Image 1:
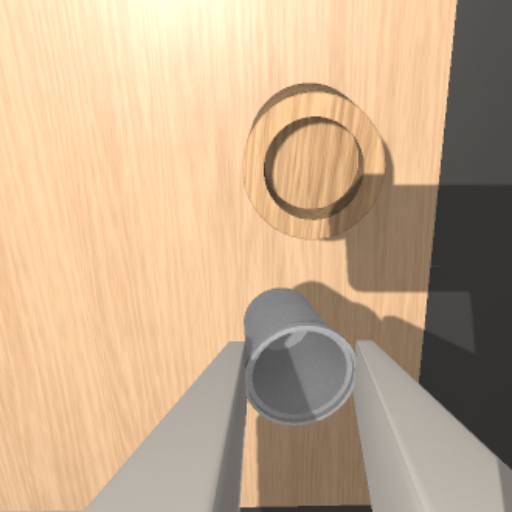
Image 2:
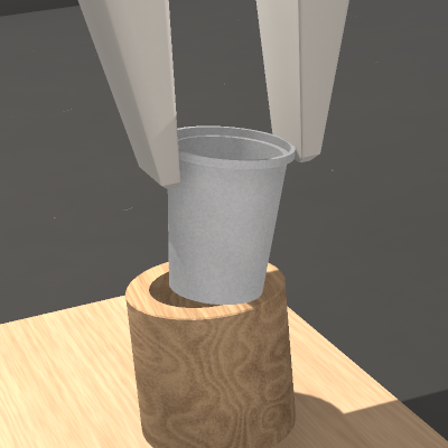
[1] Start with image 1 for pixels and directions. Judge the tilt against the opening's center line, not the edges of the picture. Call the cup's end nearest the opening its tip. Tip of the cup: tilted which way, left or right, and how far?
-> 10° to the left
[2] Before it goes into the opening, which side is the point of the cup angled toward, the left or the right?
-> It's angled toward the left.
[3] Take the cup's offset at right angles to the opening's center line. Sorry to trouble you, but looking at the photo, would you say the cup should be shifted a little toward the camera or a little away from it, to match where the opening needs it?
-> toward
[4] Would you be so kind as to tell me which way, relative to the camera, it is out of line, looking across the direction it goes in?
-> Away from the camera
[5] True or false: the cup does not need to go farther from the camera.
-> True
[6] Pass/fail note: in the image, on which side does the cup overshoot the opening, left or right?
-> Left
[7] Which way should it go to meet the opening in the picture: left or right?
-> Right
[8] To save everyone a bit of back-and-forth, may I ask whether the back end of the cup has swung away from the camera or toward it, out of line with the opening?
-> Away
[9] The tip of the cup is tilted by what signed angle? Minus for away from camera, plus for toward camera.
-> +2°
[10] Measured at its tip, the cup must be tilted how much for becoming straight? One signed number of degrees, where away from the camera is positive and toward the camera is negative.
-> +2°
